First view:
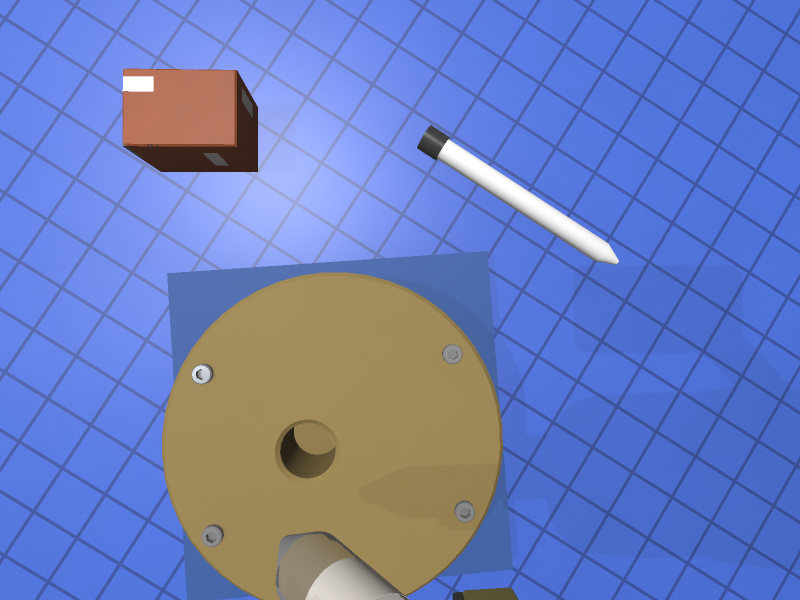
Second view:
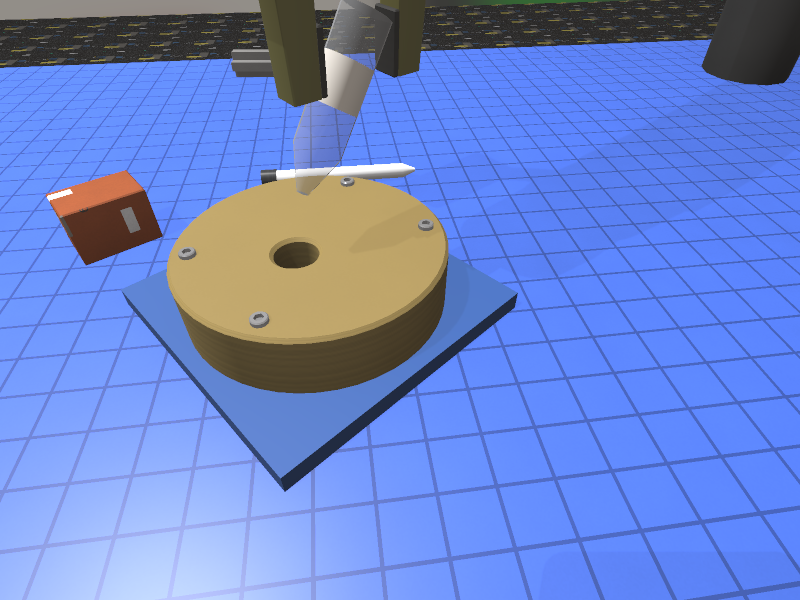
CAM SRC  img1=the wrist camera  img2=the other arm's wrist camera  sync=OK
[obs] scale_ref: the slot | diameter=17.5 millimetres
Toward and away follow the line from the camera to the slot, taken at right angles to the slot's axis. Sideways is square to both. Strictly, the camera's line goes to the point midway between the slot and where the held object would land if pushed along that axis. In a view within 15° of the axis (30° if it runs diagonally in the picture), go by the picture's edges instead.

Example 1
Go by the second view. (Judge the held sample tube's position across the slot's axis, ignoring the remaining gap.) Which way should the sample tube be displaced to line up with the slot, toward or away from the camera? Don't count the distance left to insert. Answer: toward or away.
away
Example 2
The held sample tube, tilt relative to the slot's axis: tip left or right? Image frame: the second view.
Left
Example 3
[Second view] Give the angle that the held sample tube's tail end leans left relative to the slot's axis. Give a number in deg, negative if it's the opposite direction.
-27.7
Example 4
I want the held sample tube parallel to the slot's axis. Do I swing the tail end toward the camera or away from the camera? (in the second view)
Toward
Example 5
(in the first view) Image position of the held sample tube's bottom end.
(286,543)
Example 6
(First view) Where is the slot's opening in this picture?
(307,451)
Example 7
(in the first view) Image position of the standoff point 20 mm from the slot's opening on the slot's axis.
(296,474)
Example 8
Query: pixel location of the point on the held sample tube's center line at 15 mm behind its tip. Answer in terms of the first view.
(312,571)
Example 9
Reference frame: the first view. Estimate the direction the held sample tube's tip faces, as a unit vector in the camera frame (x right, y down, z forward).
[-0.57, 0.05, 0.82]
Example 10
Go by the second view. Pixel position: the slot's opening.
(295,252)
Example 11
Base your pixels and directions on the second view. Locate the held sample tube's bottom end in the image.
(302,193)
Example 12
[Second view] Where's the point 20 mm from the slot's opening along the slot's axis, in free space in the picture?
(287,206)
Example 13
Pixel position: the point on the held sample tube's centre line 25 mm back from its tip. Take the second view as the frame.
(329,117)
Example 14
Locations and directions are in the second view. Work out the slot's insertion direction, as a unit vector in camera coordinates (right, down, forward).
[0.00, 0.74, 0.67]
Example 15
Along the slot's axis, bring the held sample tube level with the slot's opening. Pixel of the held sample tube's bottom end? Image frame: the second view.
(313,268)
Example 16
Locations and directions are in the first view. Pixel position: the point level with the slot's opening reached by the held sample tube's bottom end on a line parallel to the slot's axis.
(306,492)
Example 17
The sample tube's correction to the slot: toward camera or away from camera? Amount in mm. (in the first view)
Toward camera, 11.7 mm.
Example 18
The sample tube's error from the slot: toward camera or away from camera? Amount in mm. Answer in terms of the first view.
Away from camera, 11.7 mm.
